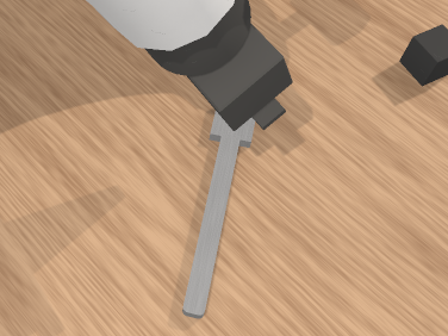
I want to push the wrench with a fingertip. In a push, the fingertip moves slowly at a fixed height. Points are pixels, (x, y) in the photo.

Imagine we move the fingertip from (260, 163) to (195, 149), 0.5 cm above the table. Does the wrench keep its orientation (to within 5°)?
No

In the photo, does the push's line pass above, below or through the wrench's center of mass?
Above it

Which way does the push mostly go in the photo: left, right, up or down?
left
